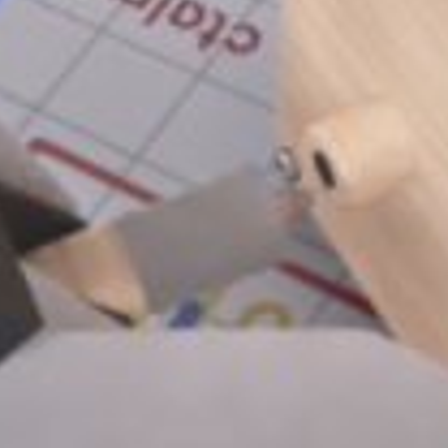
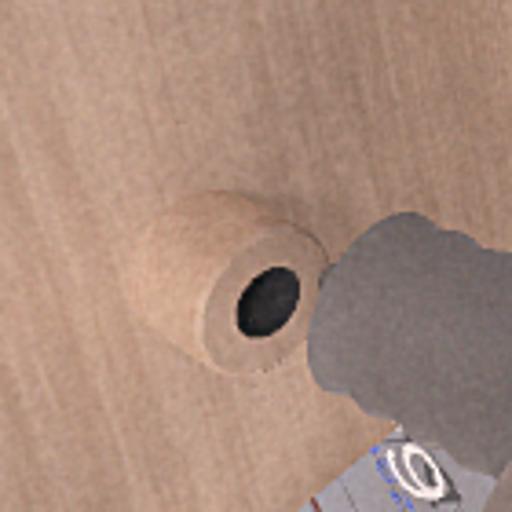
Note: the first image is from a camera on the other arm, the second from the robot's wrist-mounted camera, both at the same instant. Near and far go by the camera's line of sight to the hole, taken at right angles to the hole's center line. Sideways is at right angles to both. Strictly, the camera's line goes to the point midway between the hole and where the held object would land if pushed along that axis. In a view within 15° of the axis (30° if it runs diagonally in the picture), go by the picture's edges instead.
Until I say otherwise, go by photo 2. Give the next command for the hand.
Swing the held component's rear end 8.6° toward the viewer, pivoting on its tip. Move the held component 3.4 mm toward the bottom of the picture and 2.1 mm toward the viewer. Then slide it straight in.
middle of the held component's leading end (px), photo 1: [311, 195]
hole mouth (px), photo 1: [323, 169]
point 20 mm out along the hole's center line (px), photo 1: [170, 238]
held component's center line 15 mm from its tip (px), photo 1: [194, 242]
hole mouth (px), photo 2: [268, 302]
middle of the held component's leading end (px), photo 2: [328, 276]
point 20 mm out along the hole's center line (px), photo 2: [461, 417]
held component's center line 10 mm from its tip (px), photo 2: [433, 328]
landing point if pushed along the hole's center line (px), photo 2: [316, 269]
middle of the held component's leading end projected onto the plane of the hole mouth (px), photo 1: [322, 190]
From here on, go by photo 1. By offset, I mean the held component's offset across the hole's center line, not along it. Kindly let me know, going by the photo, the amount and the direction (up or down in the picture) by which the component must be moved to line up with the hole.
Up, 2.1 mm
